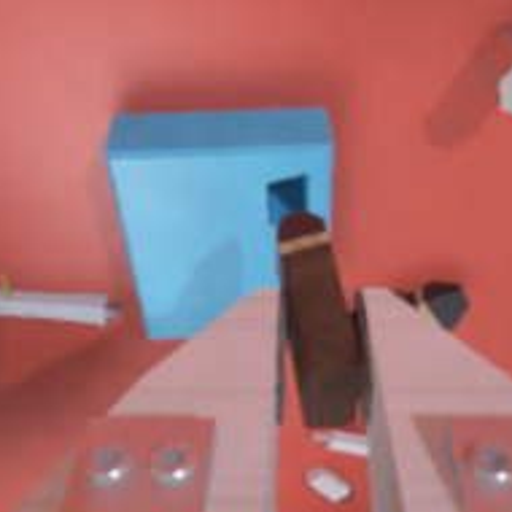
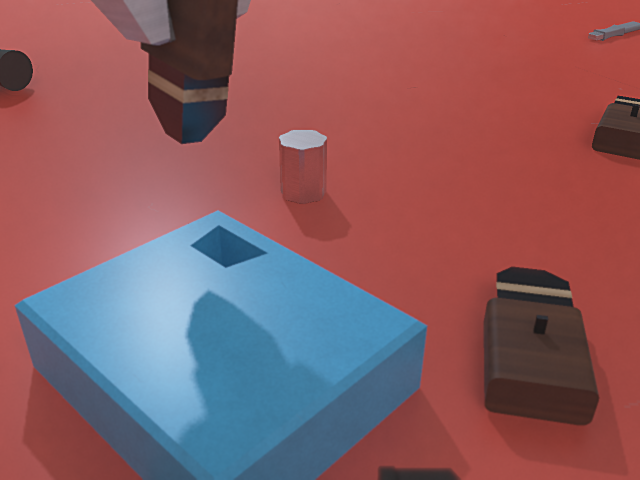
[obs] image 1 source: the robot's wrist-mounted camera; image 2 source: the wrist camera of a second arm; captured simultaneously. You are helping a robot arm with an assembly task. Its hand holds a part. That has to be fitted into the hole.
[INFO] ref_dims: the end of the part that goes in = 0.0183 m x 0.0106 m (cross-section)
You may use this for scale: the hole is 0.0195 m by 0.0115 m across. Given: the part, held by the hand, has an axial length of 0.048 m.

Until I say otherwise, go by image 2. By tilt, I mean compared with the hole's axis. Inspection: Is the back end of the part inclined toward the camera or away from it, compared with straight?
The back end is inclined 3° toward the camera.
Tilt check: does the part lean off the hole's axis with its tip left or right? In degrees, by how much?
left, 8°
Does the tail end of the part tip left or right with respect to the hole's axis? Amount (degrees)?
right, 8°
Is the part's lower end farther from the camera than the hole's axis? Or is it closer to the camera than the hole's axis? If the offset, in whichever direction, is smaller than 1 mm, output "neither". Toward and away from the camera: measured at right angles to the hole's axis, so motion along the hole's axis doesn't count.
farther
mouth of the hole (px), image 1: (288, 203)
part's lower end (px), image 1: (293, 223)
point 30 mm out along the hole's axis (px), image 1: (295, 277)
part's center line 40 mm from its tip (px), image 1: (324, 366)
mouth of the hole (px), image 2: (225, 247)
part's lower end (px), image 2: (182, 136)
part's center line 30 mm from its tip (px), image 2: (187, 11)
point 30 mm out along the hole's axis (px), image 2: (215, 136)
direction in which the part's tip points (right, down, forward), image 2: [-0.16, 0.82, 0.55]
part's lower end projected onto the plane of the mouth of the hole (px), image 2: (192, 228)
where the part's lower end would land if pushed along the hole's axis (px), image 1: (287, 162)
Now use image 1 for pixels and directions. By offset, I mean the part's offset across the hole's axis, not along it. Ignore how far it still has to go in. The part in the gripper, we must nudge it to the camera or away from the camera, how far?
Away from the camera, 13.3 mm.
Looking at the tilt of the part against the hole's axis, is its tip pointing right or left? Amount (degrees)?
left, 5°
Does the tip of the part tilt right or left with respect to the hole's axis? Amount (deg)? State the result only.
left, 5°
